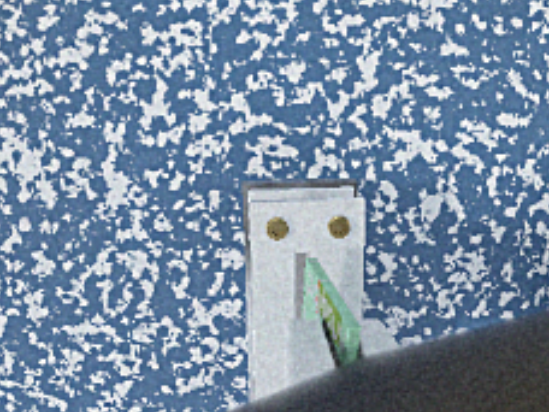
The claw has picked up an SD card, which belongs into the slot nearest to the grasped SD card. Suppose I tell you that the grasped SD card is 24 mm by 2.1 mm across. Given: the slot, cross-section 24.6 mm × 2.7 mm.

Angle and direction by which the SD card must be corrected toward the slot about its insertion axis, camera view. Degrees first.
3.1° counterclockwise
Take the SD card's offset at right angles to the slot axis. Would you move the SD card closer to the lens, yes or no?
No
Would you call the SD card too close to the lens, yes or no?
Yes
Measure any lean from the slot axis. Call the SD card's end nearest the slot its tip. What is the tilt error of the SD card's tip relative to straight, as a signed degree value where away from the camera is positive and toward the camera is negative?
-6.0°
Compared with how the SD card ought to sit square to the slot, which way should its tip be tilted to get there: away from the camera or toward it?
Away from the camera
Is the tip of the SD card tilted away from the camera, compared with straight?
No
